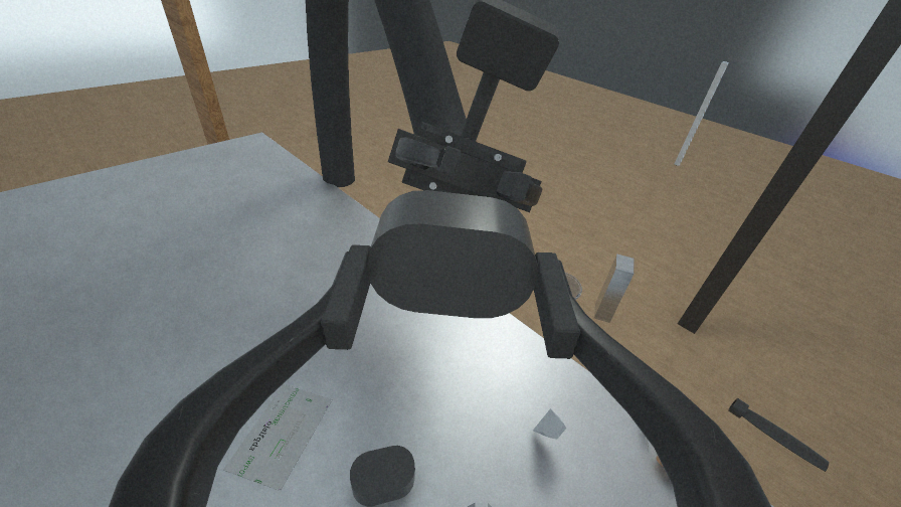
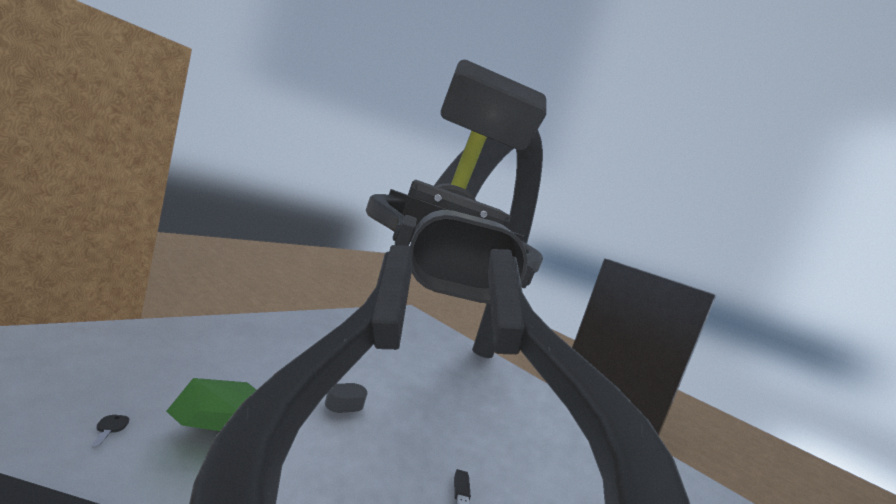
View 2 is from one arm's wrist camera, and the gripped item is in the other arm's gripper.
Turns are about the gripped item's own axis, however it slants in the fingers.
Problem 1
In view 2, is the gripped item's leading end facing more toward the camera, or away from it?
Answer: toward
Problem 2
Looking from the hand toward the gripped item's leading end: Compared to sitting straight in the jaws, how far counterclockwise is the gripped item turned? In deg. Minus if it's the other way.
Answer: -5
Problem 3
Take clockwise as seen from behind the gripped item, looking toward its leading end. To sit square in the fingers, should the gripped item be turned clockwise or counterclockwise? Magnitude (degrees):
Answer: counterclockwise, 5°
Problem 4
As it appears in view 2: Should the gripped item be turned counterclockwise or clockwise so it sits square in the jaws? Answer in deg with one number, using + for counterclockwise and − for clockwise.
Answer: -5
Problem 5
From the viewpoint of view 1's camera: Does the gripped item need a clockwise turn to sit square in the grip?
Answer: no
